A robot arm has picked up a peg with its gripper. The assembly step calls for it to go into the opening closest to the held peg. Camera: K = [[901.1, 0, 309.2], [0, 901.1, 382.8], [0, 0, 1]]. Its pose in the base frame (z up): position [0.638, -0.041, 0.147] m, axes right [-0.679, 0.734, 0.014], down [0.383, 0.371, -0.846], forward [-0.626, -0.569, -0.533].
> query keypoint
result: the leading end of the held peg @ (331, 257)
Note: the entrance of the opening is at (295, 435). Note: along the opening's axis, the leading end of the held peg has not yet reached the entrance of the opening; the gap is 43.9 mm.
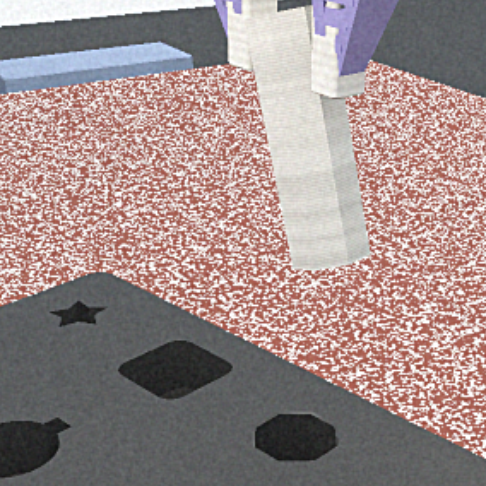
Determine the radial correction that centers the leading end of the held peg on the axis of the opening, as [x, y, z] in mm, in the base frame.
[11.1, -0.3, 0.0]
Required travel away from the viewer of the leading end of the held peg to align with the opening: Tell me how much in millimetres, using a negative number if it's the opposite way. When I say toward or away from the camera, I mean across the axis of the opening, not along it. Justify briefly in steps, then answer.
Tip at (331, 257), opening at (295, 435)
Gap along the axis ≈ 43.9 mm
Pushed straight in, it lands at (326, 417)
Its miss has a component of 18.5 px away from the viewer
Scale that way ≈ 2.3 px/mm
Offset = 18.5 / 2.3 = 8.0 mm
=> -8.0
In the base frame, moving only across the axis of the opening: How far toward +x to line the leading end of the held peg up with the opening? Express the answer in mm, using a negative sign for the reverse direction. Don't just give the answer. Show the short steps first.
Move to the right ≈ -7.6 mm, along [-0.67, 0.74, 0.00]
Move away from the viewer ≈ -8.1 mm, along [-0.74, -0.67, 0.00]
x: -7.6 × -0.67 + -8.1 × -0.74 = 11.1 mm
=> 11.1
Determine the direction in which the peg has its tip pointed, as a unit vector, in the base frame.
[0.00, 0.26, -0.96]
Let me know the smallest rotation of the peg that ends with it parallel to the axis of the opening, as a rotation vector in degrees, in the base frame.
[-15, 0, 0]
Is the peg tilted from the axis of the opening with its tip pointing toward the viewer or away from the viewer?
Toward
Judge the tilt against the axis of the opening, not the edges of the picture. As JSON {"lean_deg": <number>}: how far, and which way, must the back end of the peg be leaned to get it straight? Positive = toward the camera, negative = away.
{"lean_deg": 10}
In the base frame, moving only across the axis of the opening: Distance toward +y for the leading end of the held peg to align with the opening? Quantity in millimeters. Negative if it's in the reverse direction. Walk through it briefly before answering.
Move to the right ≈ -7.6 mm, along [-0.67, 0.74, 0.00]
Move away from the viewer ≈ -8.1 mm, along [-0.74, -0.67, 0.00]
y: -7.6 × 0.74 + -8.1 × -0.67 = -0.2 mm
=> -0.2
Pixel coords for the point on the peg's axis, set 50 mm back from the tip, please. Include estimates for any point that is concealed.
(289, 25)
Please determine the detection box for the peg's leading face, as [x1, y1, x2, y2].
[293, 246, 370, 270]
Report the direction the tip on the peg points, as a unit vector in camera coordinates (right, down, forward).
[0.18, 0.91, 0.37]
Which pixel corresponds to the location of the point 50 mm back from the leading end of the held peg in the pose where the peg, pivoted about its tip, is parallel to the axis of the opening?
(338, 25)
